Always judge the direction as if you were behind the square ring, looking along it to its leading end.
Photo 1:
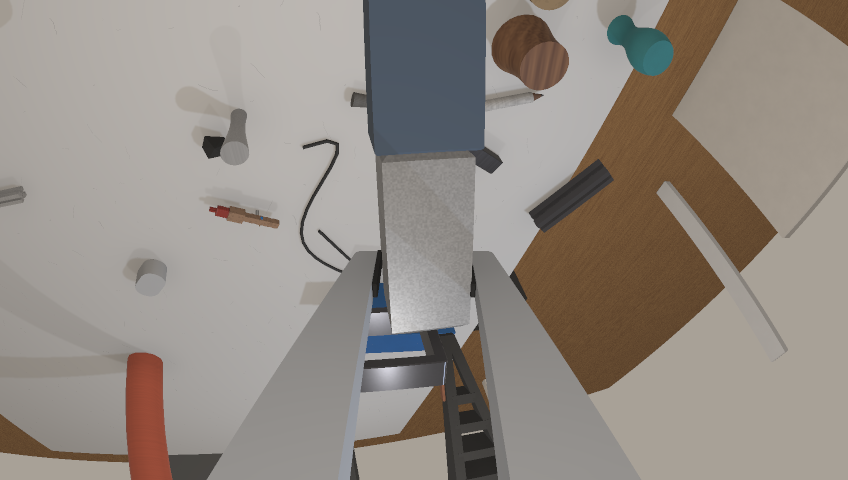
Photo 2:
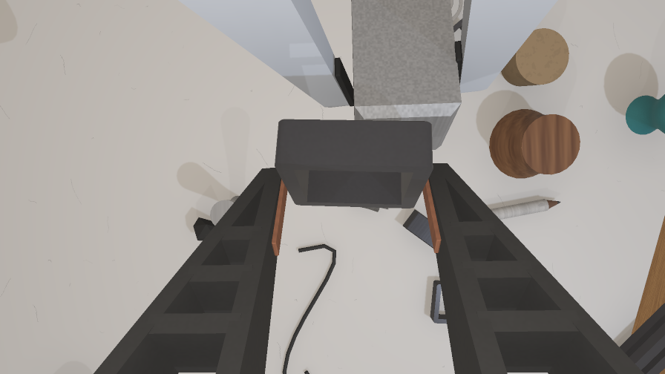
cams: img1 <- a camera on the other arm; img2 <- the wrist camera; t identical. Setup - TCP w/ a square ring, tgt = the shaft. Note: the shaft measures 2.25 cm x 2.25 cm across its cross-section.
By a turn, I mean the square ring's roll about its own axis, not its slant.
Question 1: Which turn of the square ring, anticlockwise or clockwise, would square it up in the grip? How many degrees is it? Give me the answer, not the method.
0°
